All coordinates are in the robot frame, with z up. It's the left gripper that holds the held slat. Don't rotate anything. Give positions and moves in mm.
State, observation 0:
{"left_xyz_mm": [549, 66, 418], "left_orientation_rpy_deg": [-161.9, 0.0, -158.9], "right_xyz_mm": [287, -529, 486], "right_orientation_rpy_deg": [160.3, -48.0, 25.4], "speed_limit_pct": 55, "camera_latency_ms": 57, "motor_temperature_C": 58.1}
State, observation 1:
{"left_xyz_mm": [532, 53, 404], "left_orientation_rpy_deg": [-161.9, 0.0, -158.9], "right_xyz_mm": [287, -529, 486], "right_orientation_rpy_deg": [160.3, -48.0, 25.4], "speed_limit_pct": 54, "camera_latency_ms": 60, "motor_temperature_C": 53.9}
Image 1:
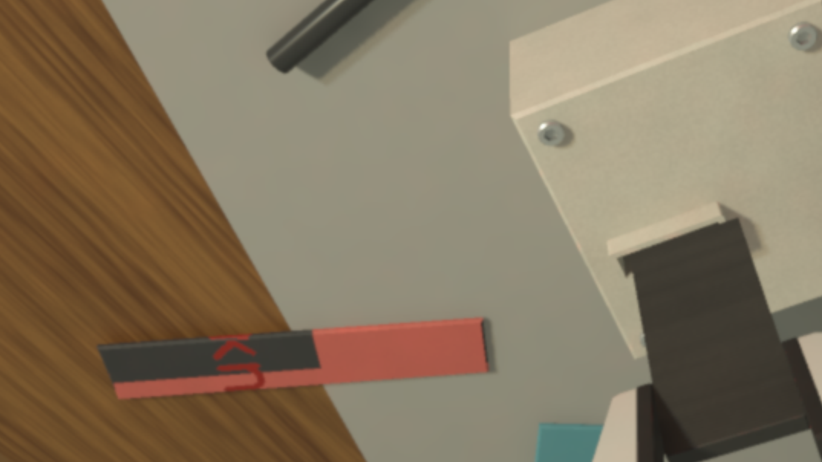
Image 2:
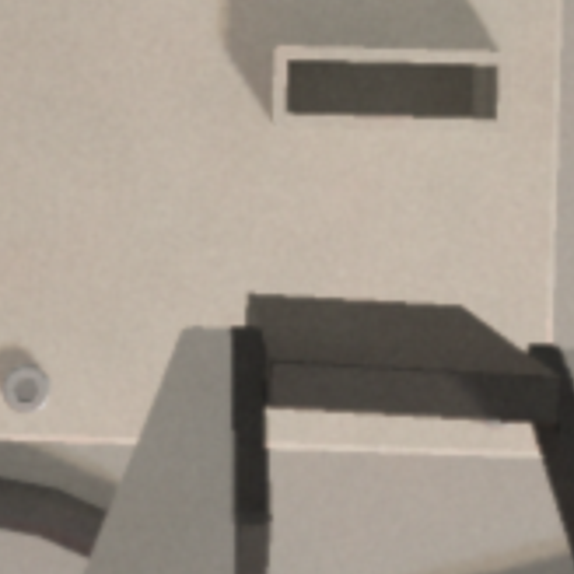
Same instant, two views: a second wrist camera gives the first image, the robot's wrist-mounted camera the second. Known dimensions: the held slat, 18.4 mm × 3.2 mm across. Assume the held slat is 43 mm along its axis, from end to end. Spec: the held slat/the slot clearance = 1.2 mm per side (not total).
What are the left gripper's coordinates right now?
[532, 53, 404]
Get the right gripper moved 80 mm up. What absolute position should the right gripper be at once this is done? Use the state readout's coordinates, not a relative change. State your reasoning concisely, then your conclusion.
Now at [287, -529, 486]
Move by [0, 0, 80]
x: 287 + 0 = 287
y: -529 + 0 = -529
z: 486 + 80 = 566
Final answer: [287, -529, 566]
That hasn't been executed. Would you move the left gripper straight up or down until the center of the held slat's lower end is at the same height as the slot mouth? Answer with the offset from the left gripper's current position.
[0, 0, -25]
